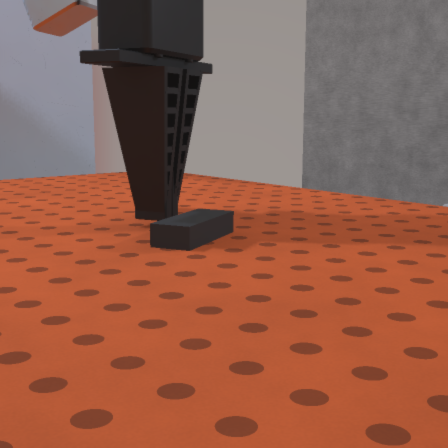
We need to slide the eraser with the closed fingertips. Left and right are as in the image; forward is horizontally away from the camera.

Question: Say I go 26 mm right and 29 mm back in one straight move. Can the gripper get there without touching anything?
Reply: No
